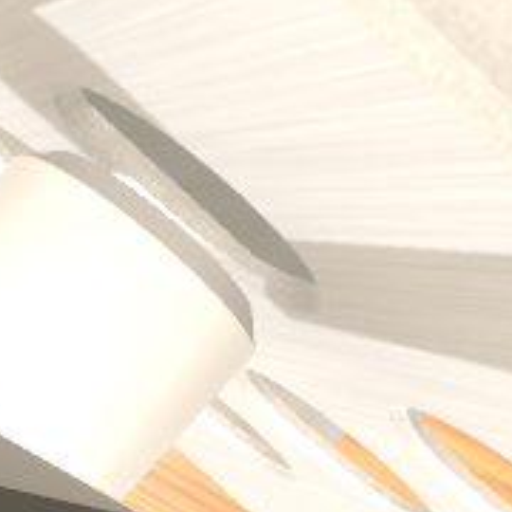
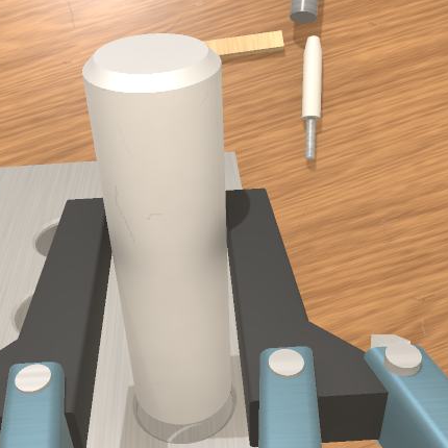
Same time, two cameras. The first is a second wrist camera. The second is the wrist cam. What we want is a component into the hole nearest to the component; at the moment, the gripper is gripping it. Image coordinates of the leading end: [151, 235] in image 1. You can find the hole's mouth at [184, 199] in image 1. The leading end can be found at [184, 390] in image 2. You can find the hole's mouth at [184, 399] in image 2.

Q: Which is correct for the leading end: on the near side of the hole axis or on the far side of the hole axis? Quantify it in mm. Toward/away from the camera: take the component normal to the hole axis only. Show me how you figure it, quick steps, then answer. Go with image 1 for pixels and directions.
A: Image 1: leading end at [151, 235], hole at [184, 199]
Image 2: leading end at [184, 390], hole at [184, 399]
Let g be the gap along the axis, d the offset away from image 1's camera, and s the offset to the right in image 1
s ≈ -0.1 mm
In image 1 it looks 3.2 mm out along the axis: 0.98 g + 0.2 d = 3.2
In image 2 it looks 2.1 mm out along the axis: 0.64 g + 0.76 d - 0.14 s = 2.1
Solving: g = 3.3 mm, d = 0.0 mm
=> 0.0 mm
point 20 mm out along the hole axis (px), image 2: [178, 339]
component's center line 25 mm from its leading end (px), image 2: [176, 311]
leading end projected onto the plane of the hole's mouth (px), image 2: [184, 399]
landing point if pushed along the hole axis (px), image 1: [183, 198]
